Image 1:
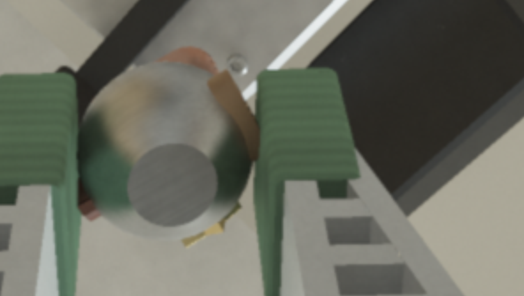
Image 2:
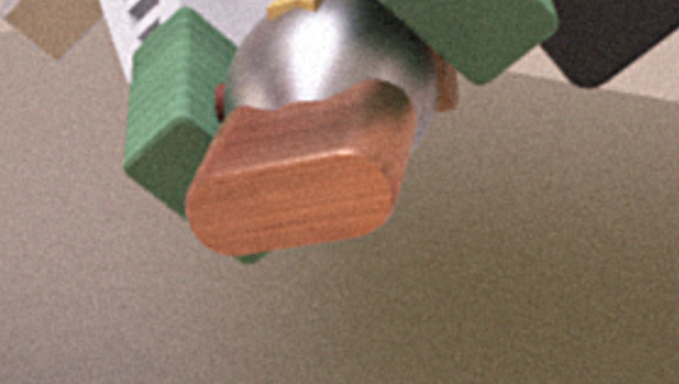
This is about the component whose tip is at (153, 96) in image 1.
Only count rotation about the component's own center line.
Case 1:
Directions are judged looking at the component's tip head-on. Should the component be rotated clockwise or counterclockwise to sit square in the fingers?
Counterclockwise

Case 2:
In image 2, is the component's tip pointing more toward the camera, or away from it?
Toward

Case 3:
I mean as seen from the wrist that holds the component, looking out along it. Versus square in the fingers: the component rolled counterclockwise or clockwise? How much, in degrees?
Counterclockwise, 28.9°
